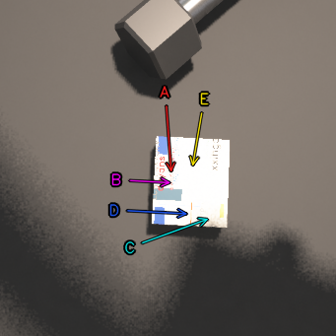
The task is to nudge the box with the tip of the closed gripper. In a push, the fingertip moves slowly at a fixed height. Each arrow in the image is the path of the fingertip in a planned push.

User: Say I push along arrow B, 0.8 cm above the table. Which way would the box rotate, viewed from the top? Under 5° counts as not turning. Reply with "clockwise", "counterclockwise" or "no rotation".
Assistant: no rotation

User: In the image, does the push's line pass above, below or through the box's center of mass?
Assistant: Through it

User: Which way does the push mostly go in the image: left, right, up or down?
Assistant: right

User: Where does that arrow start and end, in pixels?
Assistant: From (129, 180) to (169, 182)
